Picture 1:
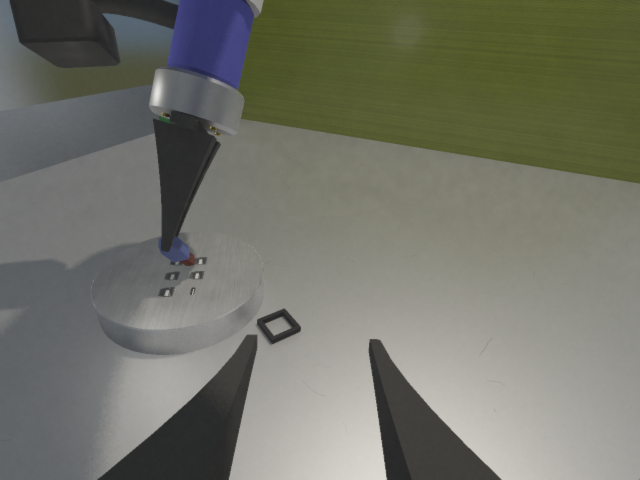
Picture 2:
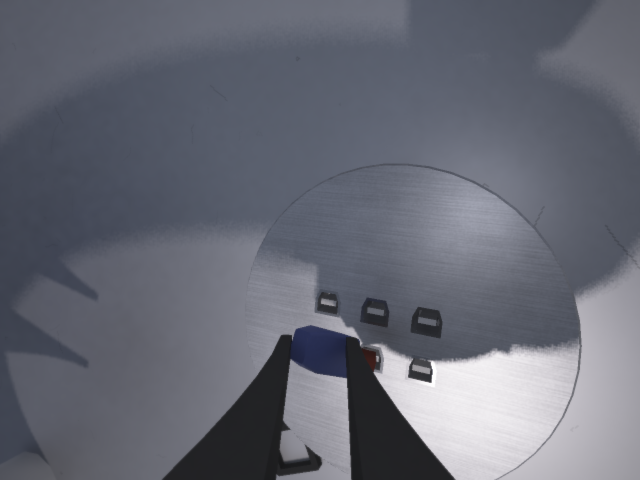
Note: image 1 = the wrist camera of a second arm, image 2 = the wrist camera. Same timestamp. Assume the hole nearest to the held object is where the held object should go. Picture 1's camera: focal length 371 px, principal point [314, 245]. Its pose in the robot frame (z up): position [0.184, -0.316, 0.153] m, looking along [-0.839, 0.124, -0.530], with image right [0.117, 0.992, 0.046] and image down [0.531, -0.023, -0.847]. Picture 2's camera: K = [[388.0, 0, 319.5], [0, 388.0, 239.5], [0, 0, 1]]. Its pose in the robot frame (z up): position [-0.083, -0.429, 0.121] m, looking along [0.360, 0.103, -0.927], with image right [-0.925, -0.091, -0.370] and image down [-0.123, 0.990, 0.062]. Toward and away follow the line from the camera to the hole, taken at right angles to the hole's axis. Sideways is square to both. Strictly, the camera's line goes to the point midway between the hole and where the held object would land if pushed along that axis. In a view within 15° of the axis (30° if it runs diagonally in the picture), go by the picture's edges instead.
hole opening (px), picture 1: [196, 275]
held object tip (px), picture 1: [190, 261]
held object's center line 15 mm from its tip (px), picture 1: [179, 252]
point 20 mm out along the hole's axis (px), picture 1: [193, 253]
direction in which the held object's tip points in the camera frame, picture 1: [0.23, 0.45, 0.86]
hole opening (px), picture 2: [370, 357]
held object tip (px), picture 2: [367, 360]
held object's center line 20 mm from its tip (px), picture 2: [329, 351]
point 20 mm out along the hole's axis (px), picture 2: [355, 378]
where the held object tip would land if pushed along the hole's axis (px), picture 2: [375, 349]
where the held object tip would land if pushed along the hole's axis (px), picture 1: [192, 273]
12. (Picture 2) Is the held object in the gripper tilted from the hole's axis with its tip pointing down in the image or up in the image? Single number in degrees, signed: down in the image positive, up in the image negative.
22
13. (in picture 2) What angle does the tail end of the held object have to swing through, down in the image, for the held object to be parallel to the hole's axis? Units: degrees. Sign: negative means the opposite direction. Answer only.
22
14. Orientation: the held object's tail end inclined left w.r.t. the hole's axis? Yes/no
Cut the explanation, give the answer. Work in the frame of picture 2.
yes
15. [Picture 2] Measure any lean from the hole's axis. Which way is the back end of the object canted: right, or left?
It's canted left.
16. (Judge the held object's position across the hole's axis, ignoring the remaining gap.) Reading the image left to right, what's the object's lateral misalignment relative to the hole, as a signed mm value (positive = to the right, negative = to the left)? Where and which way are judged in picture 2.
+2 mm
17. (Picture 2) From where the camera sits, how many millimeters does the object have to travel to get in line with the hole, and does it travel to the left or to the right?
2 mm, to the left
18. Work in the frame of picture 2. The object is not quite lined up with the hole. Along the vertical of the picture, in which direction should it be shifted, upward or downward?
Downward
